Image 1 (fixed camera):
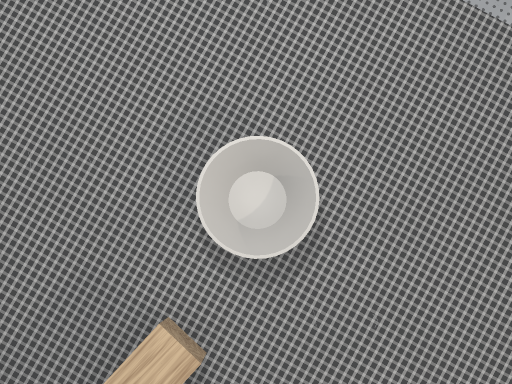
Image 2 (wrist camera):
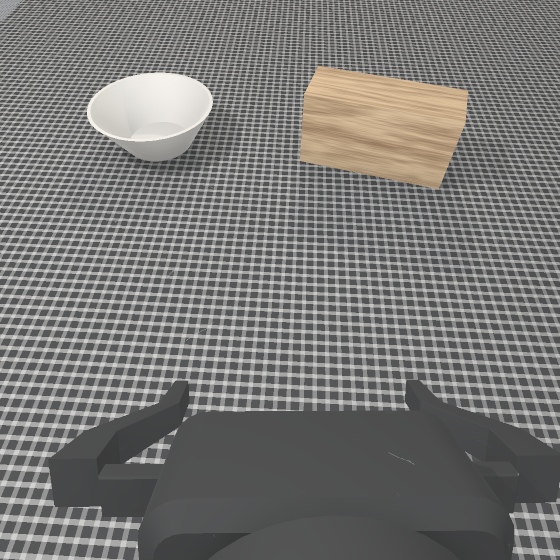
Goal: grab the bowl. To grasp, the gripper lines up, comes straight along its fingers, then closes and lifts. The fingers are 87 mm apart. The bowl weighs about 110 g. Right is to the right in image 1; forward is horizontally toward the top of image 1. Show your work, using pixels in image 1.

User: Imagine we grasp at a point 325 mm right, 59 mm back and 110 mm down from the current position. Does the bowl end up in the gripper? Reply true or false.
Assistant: Open fingertips: (194, 268) and (229, 194)
Their height above the table: 21 mm
Way in: a finger hits the bowl at (201, 174).
Answer: false
